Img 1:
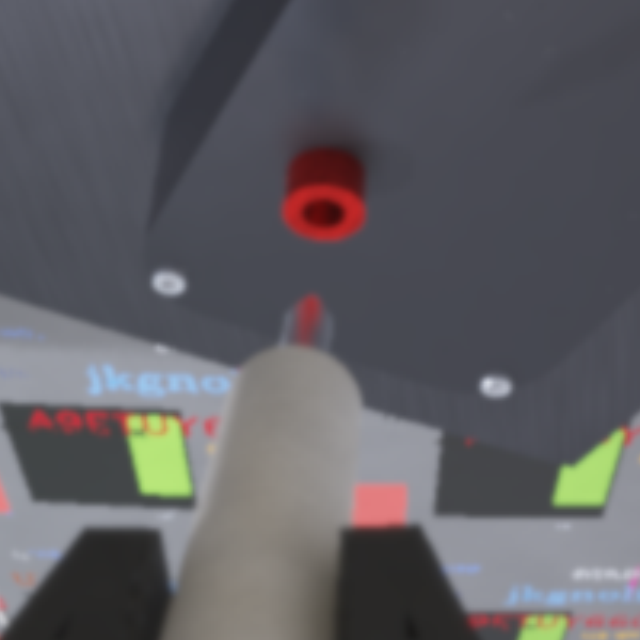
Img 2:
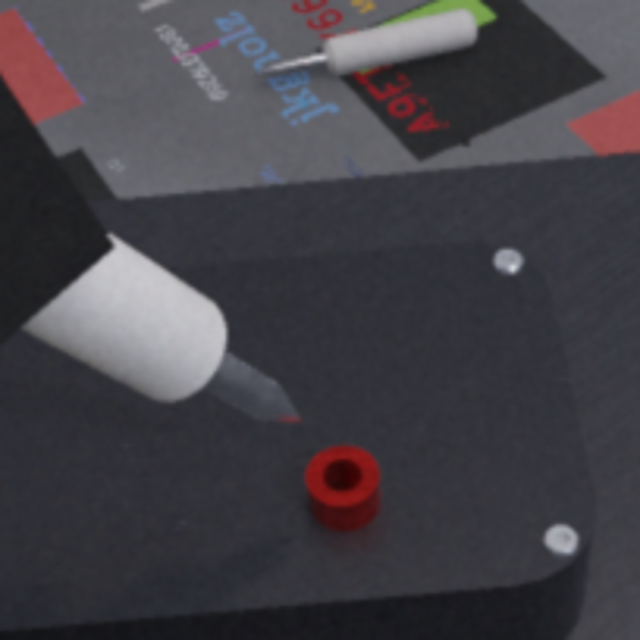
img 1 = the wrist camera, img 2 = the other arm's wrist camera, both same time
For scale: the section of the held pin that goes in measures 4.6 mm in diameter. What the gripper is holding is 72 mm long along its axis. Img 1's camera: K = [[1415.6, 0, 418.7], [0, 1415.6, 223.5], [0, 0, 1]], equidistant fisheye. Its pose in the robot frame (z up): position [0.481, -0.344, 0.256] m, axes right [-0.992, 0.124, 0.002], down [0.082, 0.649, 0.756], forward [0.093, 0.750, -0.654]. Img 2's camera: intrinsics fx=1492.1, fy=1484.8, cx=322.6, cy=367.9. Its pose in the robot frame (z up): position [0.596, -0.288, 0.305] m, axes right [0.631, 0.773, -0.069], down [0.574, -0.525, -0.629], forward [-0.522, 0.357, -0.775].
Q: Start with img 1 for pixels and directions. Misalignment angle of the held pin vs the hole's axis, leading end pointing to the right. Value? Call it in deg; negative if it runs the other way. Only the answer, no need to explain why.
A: 3
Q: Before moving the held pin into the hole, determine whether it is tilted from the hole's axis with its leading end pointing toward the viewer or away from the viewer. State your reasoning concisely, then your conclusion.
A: If it were straight, the held pin would be seen about 52° from end-on
It's seen about 23° from end-on
Its tail end leans 52 - 23 = 29° toward the viewer, so its leading end points away from the viewer
So: Away
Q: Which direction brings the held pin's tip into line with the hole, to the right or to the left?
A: Right
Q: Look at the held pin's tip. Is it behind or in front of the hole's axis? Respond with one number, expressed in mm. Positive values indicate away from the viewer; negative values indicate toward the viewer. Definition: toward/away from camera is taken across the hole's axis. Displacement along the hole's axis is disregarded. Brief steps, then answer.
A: Img 1: leading end at [313, 296], hole at [323, 213]
Img 2: leading end at [297, 419], hole at [342, 475]
Let g be the gap along the axis, d the offset away from img 1's camera, and s the offset to the right in img 1
s ≈ -0.6 mm
In img 1 it looks 8.6 mm out along the axis: 0.75 g + 0.66 d = 8.6
In img 2 it looks -4.6 mm across the axis (right is positive): 0.92 d - 0.38 s = -4.6
Solving: g = 16.1 mm, d = -5.2 mm
So: -5.2
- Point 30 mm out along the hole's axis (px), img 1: [311, 438]
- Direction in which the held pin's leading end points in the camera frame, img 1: [0.00, -0.33, 0.94]
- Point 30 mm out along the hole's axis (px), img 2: [326, 321]
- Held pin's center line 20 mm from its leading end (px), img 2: [204, 363]
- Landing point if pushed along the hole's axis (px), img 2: [307, 495]
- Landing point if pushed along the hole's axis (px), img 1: [320, 182]
